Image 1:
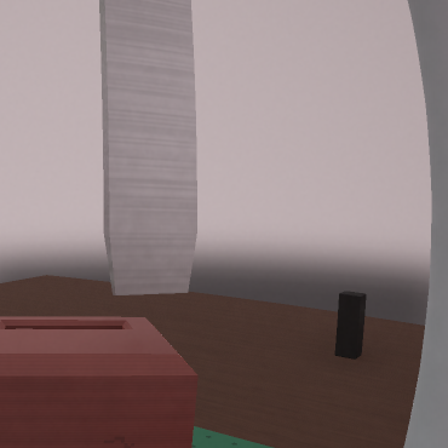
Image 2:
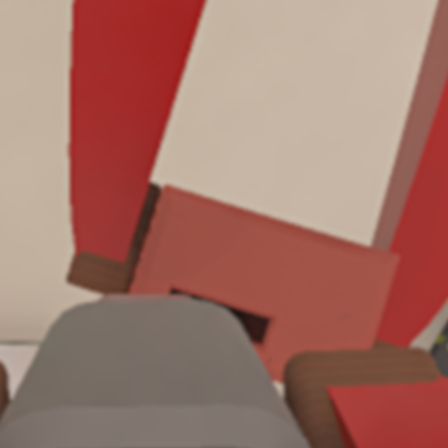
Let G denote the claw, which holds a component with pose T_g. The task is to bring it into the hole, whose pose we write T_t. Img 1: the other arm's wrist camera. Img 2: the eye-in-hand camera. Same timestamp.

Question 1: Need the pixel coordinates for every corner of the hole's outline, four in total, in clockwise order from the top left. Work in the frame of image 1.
[5, 320], [122, 321], [127, 328], [4, 327]
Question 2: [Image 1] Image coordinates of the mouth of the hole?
[65, 324]
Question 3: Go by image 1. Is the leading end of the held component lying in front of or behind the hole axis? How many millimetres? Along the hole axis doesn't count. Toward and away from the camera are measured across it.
Behind, 1.7 mm
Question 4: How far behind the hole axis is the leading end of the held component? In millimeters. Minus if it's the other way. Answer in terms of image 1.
1.7
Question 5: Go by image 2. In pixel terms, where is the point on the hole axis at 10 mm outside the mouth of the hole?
[221, 321]
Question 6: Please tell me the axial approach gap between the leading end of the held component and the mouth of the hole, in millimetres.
4.2 mm
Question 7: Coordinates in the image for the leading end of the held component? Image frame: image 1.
[151, 293]
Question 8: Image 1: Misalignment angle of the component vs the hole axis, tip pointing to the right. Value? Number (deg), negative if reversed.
1
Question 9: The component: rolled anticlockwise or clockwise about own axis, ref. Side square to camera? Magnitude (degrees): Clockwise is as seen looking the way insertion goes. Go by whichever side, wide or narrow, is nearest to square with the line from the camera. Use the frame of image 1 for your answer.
Anticlockwise, 30 degrees
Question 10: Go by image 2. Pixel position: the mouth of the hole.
[217, 317]
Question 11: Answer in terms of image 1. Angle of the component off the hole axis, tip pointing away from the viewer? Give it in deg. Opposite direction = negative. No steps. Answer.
-3
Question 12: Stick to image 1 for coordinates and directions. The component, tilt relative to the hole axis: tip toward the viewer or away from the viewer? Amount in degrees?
Toward, 3 degrees
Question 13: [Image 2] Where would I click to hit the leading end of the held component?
[144, 297]
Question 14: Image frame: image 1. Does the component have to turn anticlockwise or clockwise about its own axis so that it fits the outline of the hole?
Clockwise
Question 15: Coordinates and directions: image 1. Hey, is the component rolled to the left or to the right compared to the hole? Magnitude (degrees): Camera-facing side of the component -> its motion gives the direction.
Right, 18 degrees
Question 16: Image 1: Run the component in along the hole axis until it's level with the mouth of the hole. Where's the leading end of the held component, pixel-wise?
[149, 324]
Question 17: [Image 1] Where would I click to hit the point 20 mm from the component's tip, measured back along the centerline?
[151, 143]
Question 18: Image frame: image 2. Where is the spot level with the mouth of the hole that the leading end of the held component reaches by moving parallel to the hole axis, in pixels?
[144, 296]
